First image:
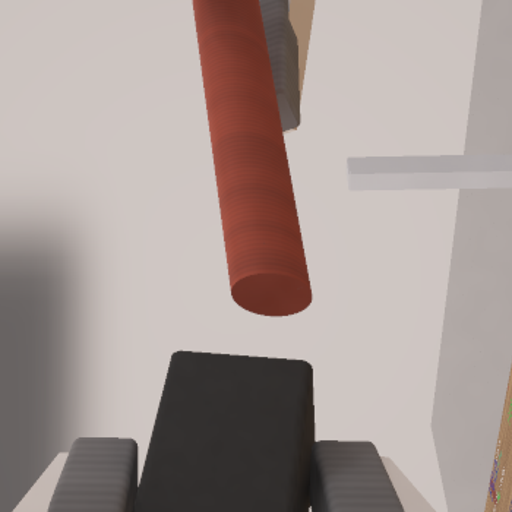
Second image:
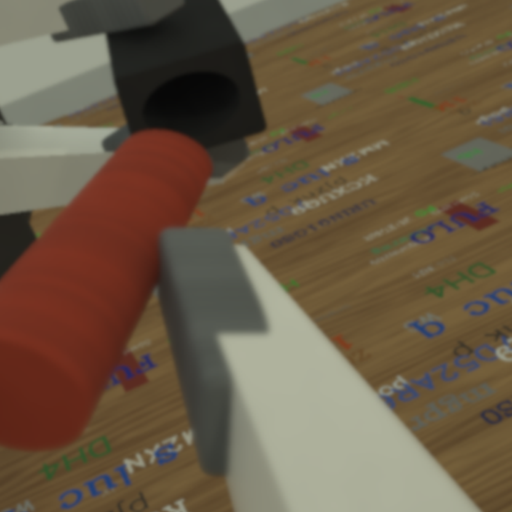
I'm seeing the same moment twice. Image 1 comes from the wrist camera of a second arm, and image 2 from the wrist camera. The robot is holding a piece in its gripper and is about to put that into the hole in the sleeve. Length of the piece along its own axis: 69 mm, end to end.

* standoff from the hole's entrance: 12.4 mm
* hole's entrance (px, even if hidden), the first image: [247, 403]
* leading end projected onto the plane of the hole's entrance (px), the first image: [258, 376]

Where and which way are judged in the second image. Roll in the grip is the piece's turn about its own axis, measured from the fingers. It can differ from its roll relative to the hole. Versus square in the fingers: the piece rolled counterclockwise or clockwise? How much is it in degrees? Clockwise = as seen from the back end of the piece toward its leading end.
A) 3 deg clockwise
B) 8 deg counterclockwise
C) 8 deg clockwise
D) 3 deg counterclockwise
C
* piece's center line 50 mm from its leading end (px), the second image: [70, 300]
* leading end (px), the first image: [272, 296]
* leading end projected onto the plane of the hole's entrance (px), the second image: [156, 126]
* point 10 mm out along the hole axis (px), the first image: [259, 339]

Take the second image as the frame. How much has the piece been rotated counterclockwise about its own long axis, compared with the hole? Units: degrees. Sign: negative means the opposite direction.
-25

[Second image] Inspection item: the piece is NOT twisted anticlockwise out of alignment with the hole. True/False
True
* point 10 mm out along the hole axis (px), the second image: [200, 131]

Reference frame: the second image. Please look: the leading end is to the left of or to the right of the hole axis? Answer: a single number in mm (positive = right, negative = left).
-6.2

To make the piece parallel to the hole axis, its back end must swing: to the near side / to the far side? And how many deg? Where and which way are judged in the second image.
far side, 15 deg

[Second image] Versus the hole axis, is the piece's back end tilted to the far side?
no

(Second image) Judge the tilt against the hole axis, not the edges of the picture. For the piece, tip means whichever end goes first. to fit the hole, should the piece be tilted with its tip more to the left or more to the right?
left

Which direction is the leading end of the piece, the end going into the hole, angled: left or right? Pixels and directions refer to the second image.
right

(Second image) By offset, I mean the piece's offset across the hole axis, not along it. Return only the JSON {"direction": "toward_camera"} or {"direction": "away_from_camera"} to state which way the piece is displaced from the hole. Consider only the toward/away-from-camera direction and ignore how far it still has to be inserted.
{"direction": "away_from_camera"}

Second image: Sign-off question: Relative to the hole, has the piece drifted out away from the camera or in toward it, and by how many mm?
Out away from the camera, 1.8 mm
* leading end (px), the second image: [165, 161]
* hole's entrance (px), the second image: [191, 105]
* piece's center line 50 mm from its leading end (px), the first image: [227, 7]

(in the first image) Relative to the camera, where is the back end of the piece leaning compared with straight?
Toward the camera
